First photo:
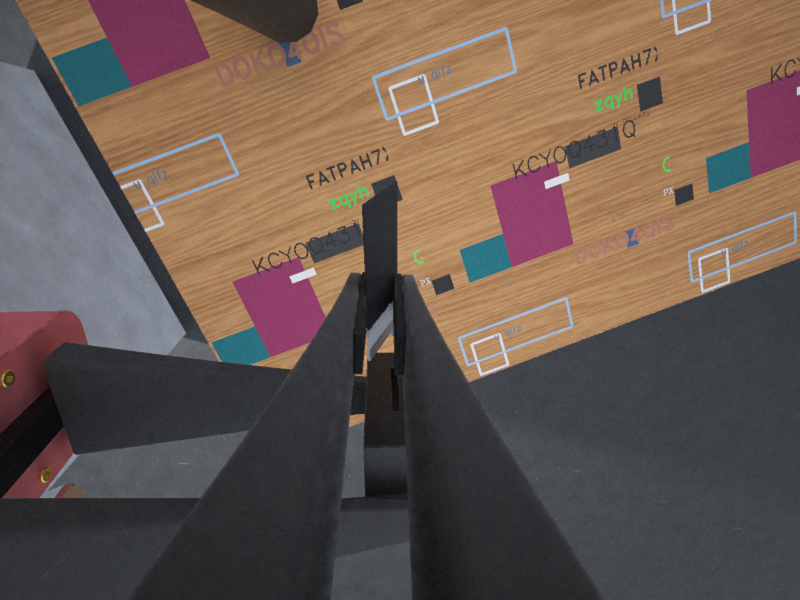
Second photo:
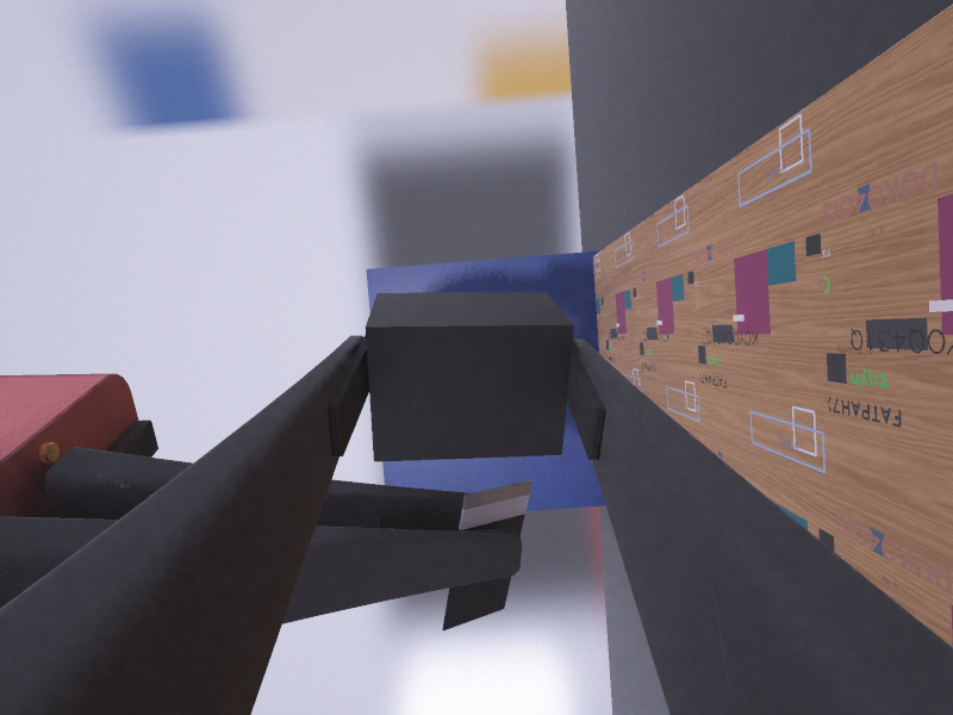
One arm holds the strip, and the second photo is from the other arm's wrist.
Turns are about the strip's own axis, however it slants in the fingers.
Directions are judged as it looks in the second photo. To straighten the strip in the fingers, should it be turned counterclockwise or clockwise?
Clockwise

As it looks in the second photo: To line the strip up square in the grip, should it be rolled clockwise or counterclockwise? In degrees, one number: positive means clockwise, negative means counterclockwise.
+23

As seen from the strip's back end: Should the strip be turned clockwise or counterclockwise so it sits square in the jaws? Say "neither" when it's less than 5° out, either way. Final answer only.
Counterclockwise

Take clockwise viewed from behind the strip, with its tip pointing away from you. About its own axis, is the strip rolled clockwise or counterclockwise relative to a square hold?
Clockwise
